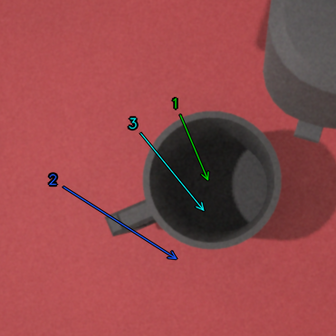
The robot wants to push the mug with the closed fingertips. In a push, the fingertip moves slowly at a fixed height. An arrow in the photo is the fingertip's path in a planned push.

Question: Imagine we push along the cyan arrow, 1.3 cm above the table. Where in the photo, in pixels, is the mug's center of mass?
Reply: (209, 188)

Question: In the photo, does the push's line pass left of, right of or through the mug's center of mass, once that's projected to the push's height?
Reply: Left of it

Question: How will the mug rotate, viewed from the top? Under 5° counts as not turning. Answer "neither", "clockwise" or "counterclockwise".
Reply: counterclockwise
